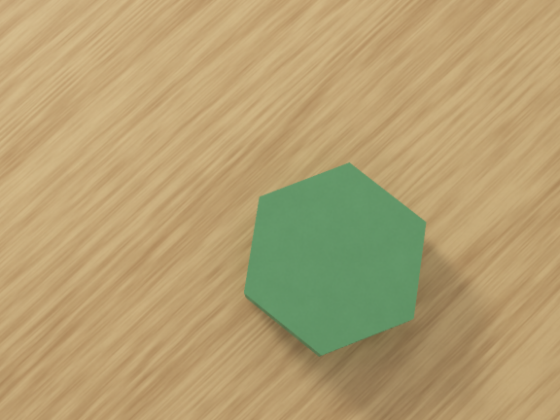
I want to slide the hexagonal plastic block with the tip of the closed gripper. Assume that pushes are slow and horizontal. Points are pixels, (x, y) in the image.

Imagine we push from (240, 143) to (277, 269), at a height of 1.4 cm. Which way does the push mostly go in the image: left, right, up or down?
down

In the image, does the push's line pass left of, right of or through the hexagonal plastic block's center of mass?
Left of it

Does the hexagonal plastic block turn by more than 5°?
Yes.
